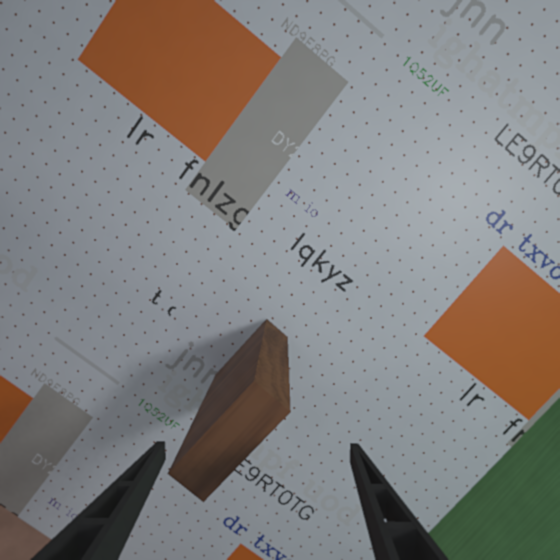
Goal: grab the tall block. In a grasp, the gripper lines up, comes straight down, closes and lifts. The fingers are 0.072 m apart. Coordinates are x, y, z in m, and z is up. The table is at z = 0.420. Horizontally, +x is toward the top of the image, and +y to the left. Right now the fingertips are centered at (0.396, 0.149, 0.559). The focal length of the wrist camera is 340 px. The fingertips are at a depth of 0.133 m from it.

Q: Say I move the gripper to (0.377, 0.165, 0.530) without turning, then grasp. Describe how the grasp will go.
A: It's held firmly, and lifts cleanly.

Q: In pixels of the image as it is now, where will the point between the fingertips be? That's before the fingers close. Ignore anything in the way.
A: (229, 447)
